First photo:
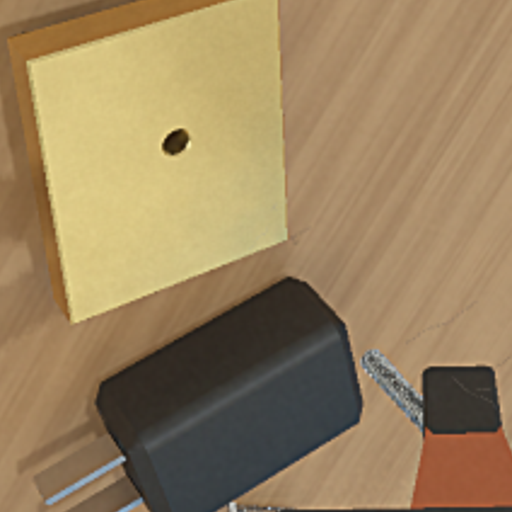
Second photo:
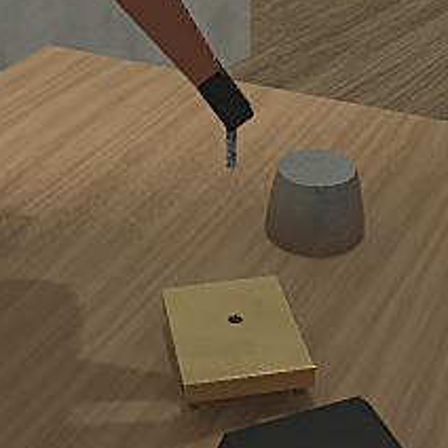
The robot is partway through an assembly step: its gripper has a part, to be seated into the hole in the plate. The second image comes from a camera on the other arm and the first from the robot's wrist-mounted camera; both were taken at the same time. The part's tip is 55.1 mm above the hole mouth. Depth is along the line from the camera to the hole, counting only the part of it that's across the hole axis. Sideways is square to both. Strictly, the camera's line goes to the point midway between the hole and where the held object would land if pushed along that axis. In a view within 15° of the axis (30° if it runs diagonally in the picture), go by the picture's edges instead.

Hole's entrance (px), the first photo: (177, 143)
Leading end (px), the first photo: (369, 357)
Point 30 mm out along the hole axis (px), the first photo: (274, 249)
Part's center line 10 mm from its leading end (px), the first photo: (413, 405)
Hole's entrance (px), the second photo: (235, 318)
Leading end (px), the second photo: (231, 166)
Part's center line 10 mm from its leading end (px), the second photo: (231, 136)
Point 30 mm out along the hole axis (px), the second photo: (234, 239)
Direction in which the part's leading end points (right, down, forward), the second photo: [0.01, 0.88, 0.47]
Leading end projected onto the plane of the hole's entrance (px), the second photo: (233, 318)
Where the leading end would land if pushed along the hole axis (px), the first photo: (173, 143)
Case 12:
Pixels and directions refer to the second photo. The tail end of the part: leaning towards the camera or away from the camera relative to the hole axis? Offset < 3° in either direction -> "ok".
ok
